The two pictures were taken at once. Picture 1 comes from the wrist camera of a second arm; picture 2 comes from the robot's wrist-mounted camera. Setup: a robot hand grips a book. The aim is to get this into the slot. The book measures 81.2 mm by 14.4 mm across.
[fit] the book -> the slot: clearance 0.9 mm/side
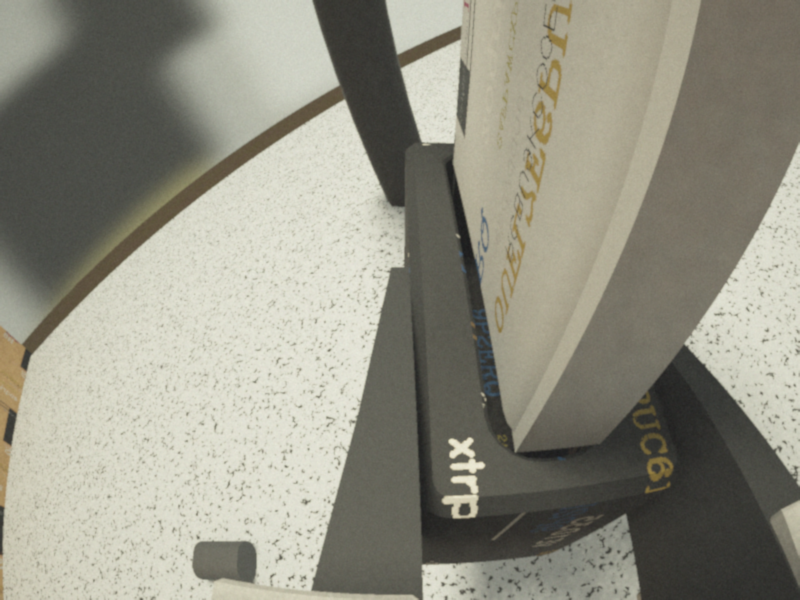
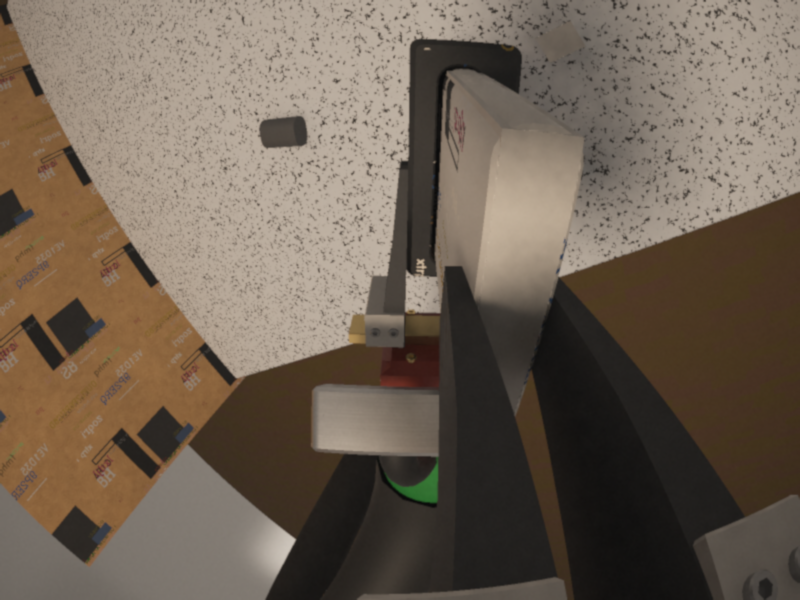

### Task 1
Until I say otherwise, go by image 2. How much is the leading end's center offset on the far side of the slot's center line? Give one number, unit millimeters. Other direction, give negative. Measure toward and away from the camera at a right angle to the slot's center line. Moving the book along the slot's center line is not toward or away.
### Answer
0.3

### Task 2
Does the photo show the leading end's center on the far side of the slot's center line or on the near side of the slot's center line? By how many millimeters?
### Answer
far side, 0.3 mm

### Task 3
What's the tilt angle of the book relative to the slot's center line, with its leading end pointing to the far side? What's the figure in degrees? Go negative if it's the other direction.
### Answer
-0.1

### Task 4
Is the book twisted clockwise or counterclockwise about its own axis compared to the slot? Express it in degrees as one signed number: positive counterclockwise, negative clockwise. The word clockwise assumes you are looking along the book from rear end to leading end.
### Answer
0.0

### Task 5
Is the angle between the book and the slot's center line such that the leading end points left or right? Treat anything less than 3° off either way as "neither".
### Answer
neither
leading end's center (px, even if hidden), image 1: x=507, y=248
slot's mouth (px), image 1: x=503, y=249
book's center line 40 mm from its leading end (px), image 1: x=545, y=37
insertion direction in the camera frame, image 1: [0.00, 0.69, 0.72]
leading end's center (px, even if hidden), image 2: x=458, y=175
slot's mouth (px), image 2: x=456, y=174
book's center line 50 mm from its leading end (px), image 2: x=476, y=236
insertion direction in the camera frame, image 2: [0.03, -0.60, 0.80]
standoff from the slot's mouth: 0.3 mm
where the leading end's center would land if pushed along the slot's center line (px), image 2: x=458, y=174
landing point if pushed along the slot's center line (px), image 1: x=507, y=249
